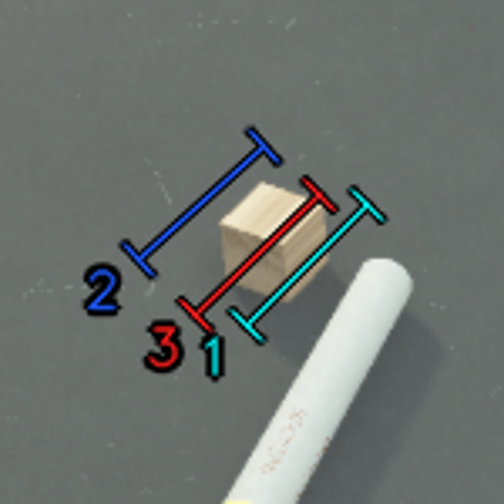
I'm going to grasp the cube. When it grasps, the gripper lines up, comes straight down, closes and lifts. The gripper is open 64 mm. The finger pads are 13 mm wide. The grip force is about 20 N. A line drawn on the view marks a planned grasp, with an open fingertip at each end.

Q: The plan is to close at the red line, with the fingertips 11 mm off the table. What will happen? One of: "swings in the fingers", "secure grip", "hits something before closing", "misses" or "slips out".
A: secure grip
